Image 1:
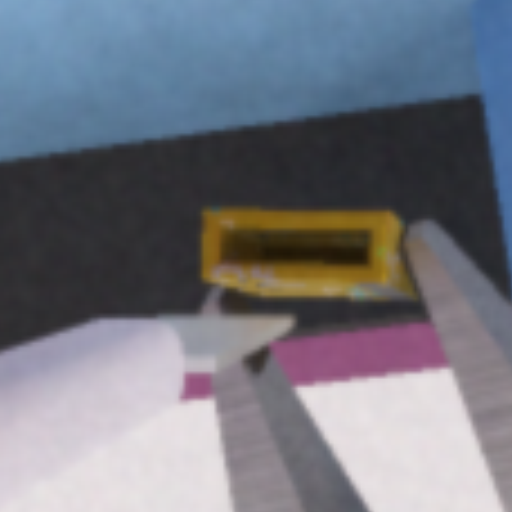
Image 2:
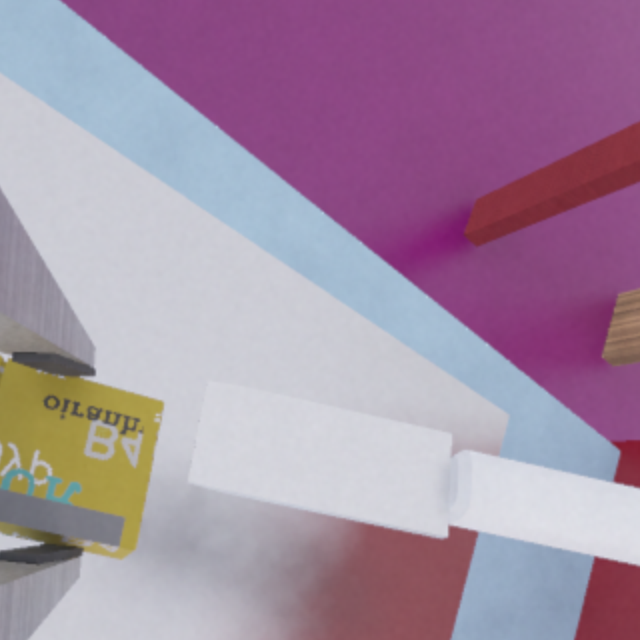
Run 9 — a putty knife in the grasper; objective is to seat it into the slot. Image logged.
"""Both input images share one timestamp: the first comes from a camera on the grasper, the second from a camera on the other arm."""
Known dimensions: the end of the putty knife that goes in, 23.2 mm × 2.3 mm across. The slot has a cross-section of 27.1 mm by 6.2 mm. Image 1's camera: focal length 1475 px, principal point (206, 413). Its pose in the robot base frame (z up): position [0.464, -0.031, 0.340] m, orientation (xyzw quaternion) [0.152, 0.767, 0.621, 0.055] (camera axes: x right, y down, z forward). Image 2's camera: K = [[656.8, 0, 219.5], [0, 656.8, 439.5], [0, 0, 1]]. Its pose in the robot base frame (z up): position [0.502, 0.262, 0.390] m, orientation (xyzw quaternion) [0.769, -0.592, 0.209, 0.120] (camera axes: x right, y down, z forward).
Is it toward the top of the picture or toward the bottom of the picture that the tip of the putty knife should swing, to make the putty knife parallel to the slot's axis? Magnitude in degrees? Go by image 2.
2° up
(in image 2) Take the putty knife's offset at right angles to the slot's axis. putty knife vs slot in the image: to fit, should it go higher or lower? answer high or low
low
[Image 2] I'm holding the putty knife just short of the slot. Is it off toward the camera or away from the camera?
It's off toward the camera.
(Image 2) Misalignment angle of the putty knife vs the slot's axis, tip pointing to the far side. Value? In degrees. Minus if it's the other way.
10
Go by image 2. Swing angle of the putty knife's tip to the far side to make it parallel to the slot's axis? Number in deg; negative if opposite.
-10
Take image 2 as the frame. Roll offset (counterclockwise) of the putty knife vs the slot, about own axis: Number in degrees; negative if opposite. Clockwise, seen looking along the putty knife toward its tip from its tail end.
2
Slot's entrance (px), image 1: (292, 245)
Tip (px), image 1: (231, 319)
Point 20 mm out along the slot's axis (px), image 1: (265, 232)
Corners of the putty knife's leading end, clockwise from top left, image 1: (169, 316), (294, 316), (294, 323), (169, 322)
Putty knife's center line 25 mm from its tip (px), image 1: (192, 337)
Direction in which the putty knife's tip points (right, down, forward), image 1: [0.26, -0.17, 0.95]
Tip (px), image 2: (197, 430)
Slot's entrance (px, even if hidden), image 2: (144, 480)
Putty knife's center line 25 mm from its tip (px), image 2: (313, 455)
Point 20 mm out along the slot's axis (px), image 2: (230, 501)
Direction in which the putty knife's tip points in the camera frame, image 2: [-0.97, -0.21, -0.10]
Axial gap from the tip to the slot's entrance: 6.3 mm
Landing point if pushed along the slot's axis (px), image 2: (168, 422)
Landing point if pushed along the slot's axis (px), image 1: (240, 321)
